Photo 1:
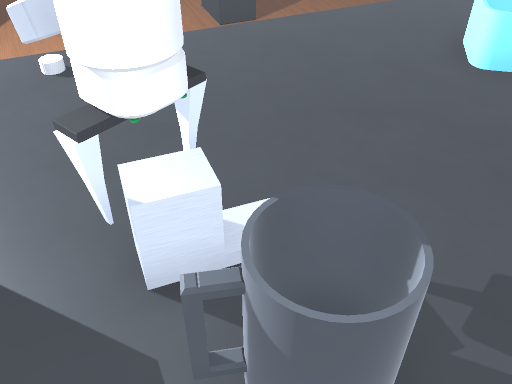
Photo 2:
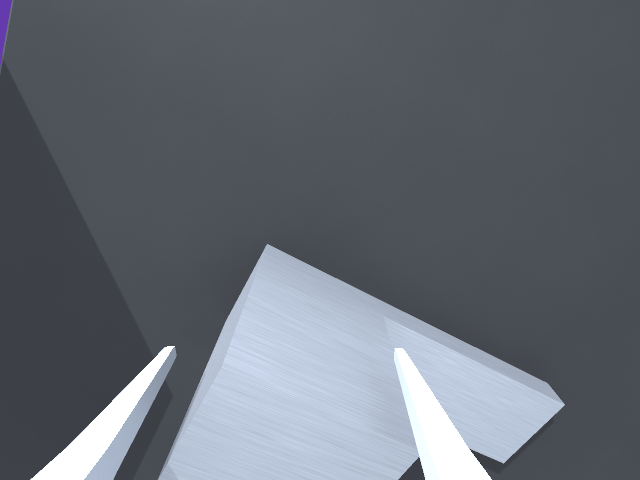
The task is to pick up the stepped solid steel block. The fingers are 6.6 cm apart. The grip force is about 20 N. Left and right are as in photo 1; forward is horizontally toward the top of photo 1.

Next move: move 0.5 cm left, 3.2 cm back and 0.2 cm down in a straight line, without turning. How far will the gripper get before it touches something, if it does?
About 0.6 cm
